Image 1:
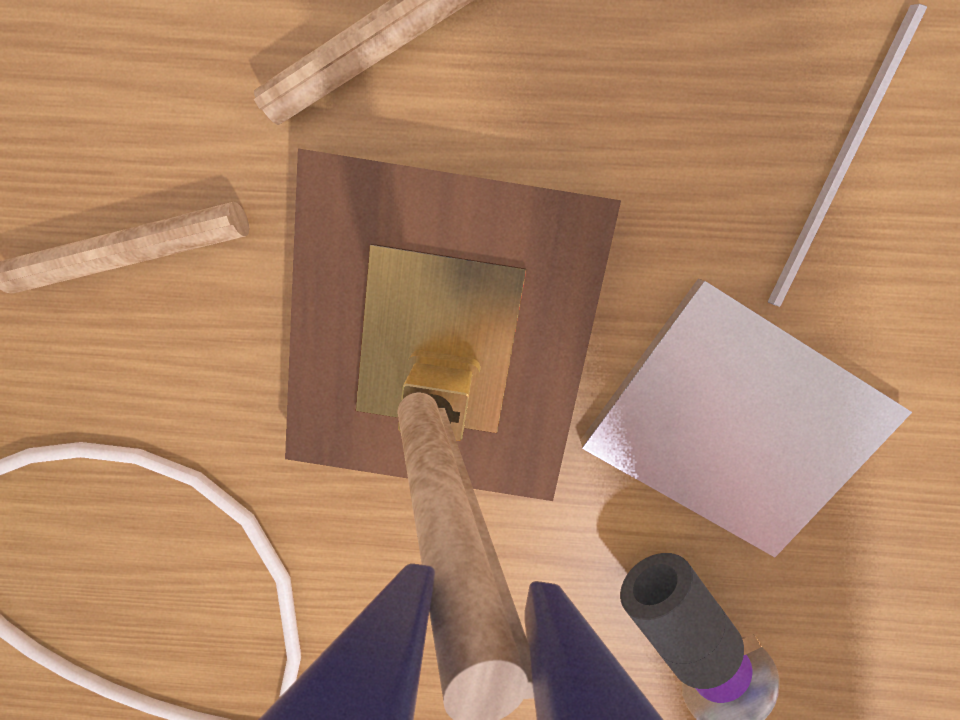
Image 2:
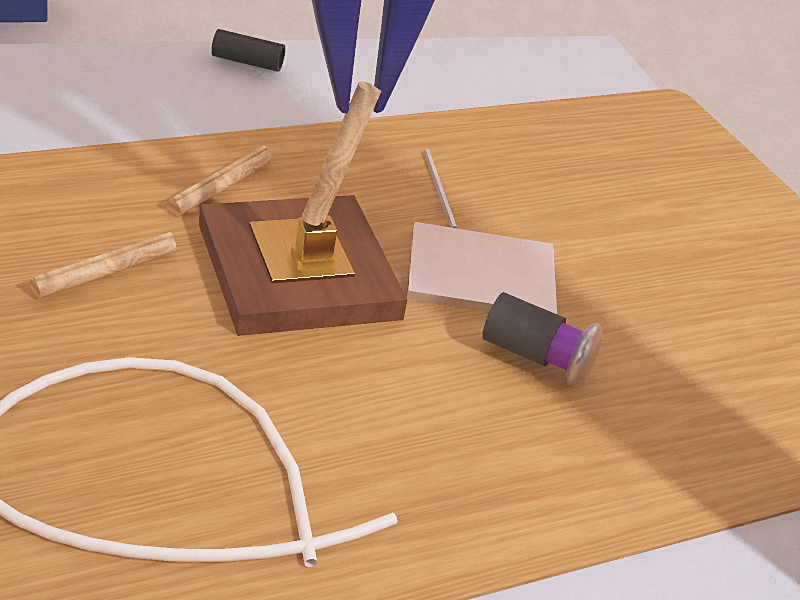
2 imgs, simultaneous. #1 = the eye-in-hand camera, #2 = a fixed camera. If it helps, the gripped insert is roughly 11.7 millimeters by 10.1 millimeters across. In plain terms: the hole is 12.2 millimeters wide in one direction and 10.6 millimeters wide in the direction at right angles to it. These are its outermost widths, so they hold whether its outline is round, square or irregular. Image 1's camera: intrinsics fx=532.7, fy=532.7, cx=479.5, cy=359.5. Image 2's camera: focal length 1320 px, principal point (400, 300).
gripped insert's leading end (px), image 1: (417, 411)
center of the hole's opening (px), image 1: (432, 413)
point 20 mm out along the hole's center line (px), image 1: (421, 450)
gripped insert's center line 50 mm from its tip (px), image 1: (448, 539)
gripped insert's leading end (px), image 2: (311, 219)
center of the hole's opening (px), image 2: (318, 223)
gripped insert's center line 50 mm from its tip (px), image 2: (346, 136)
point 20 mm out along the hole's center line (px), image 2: (322, 190)
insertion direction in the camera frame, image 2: [-0.15, 0.78, 0.61]
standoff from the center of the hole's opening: 2.2 mm
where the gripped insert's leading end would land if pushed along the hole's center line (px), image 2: (310, 222)
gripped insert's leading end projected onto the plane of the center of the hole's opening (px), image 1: (419, 407)
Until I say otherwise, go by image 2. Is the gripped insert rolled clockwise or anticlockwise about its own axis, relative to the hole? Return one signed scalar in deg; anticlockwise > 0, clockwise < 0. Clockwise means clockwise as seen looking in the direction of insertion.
-1
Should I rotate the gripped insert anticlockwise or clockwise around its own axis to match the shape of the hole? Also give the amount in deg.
anticlockwise, 1 degree
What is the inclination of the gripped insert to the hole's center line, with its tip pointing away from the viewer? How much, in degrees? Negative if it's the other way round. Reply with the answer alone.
-5
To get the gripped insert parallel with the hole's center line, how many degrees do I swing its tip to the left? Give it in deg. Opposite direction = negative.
-14
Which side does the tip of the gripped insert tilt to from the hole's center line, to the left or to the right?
left
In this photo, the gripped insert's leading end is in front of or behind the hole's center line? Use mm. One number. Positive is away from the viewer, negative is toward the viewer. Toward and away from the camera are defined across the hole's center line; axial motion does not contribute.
-0.3
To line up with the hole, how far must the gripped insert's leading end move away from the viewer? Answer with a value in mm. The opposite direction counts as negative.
0.3
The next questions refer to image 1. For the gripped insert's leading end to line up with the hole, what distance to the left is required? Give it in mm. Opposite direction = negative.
-3.8
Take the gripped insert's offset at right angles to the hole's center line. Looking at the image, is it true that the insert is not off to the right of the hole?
Yes
